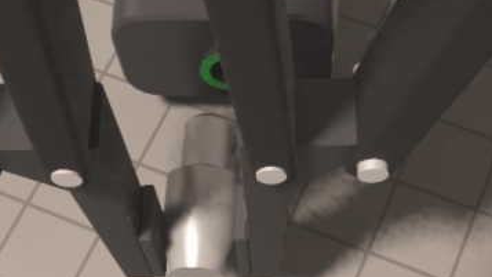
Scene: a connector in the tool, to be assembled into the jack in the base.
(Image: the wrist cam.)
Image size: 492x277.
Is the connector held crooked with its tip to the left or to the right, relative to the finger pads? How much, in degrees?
3 degrees right
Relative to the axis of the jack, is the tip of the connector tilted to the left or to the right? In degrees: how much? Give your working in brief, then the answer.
Tip at (209, 121)
30 mm back along its center line: (198, 253)
If it were straight, that would be at (204, 252)
The difference has a component of 5.6 px to the left
At about 5.02 px/mm, that's 5.6 / 5.02 = 1.1 mm
Its back end leans asin(1.1 / 30) = 2° that way, so its tip points to the right
So: 2 degrees right
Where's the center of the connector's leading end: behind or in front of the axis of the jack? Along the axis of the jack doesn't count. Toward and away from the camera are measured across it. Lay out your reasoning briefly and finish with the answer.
Tip at (209, 121), jack at (232, 72)
Gap along the axis ≈ 16.6 mm
Pushed straight in, it lands at (212, 55)
Its miss has a component of 15.6 px toward the viewer
Scale that way ≈ 2.57 px/mm
Offset = 15.6 / 2.57 = 6.1 mm
So: in front
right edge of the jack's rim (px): (256, 73)
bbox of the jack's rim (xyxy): [209, 58, 256, 84]
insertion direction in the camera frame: [0.00, -0.93, 0.37]
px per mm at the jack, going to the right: 4.4
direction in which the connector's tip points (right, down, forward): [0.04, -0.94, 0.34]
